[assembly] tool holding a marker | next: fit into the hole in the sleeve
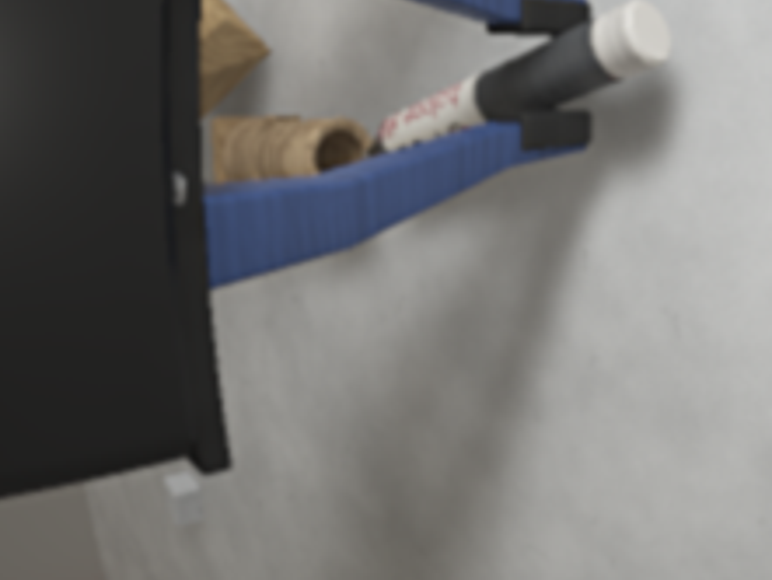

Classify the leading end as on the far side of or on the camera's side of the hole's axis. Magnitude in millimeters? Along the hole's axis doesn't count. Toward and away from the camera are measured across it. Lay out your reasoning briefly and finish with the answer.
Leading end at [364, 156], hole at [343, 159]
Gap along the axis ≈ 6.7 mm
Pushed straight in, it lands at [353, 156]
Its miss has a component of 9.4 px away from the camera
Scale that way ≈ 2.69 px/mm
Offset = 9.4 / 2.69 = 3.5 mm
So: 3.5 mm to the far side
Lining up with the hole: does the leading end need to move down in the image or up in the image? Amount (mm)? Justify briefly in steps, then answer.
Leading end at [364, 156], hole at [343, 159]
Gap along the axis ≈ 6.7 mm
Pushed straight in, it lands at [353, 156]
Its miss has a component of 2.4 px up in the image
Scale that way ≈ 3.23 px/mm
Offset = 2.4 / 3.23 = 0.7 mm
So: 0.7 mm down
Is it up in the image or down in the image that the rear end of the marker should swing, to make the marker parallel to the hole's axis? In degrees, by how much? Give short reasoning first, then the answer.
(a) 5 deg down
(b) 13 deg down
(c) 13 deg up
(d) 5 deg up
Leading end at [364, 156]
50 mm back along its center line: [465, 112]
If it were straight, that would be at [471, 157]
The difference has a component of 44.6 px up in the image
At about 3.88 px/mm, that's 44.6 / 3.88 = 11.5 mm
Its rear end leans asin(11.5 / 50) = 13° that way, so its leading end points down in the image
So: b
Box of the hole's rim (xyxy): [318, 129, 368, 189]
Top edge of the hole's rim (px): [343, 129]
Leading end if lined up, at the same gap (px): [355, 159]
